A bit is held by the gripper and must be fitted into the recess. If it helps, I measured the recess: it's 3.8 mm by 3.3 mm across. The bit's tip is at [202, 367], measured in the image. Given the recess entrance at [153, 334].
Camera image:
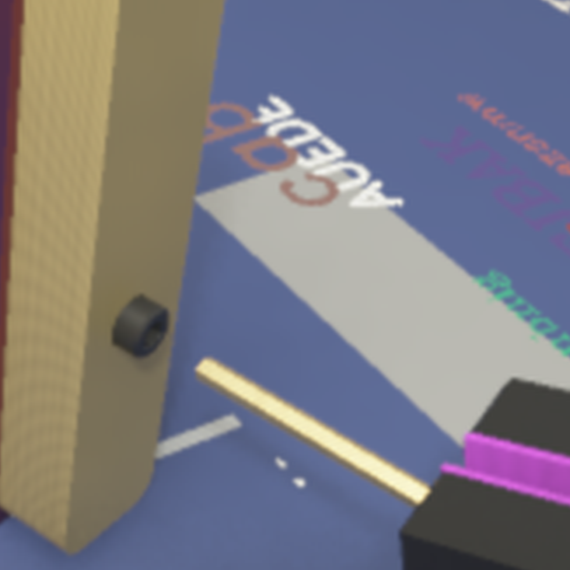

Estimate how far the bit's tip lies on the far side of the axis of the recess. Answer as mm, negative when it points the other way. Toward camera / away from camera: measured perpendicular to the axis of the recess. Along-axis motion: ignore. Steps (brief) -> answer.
Tip at [202, 367], recess at [153, 334]
Gap along the axis ≈ 7.4 mm
Pushed straight in, it lands at [153, 338]
Its miss has a component of 1.4 px away from the camera
Scale that way ≈ 3.41 px/mm
Offset = 1.4 / 3.41 = 0.4 mm
So: 0.4

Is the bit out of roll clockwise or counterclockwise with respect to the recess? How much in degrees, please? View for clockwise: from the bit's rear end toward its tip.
Unclear from this view: probably between 13 degrees clockwise and 50 degrees counterclockwise. A closer look or another angle would help.

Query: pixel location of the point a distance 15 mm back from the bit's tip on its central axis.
[307, 429]

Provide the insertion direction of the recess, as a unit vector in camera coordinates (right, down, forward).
[-0.72, -0.48, 0.49]

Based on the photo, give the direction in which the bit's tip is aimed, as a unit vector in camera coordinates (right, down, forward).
[-0.72, -0.48, 0.49]

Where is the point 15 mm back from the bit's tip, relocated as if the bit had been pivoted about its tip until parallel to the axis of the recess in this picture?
[307, 429]
